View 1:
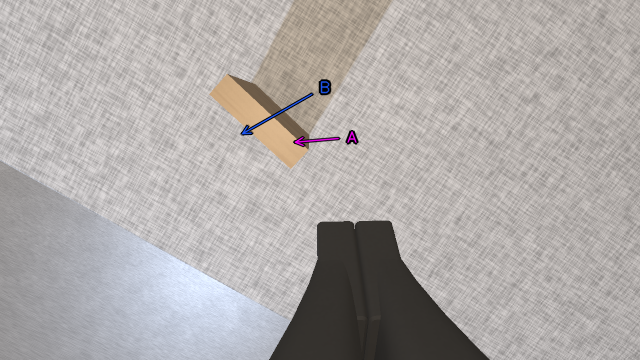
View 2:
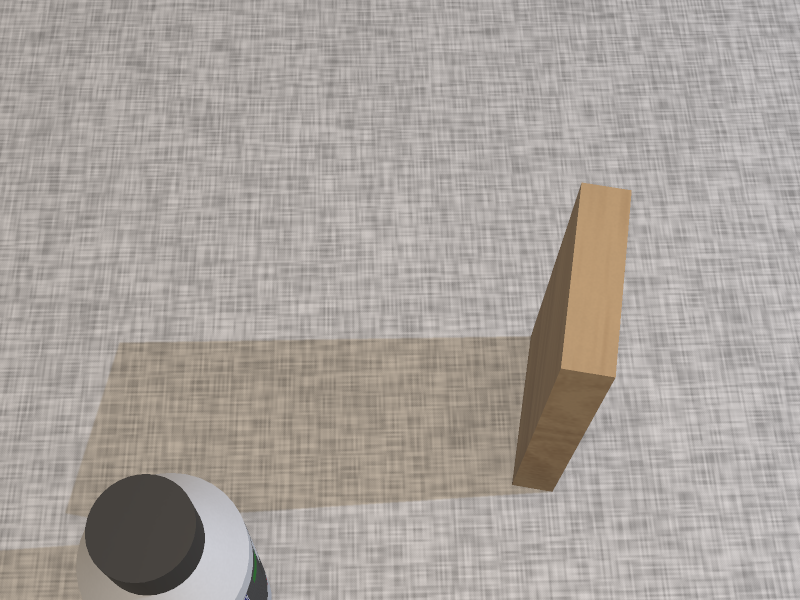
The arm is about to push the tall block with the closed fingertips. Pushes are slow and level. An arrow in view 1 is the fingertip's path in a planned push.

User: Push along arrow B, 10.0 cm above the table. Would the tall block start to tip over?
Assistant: Yes
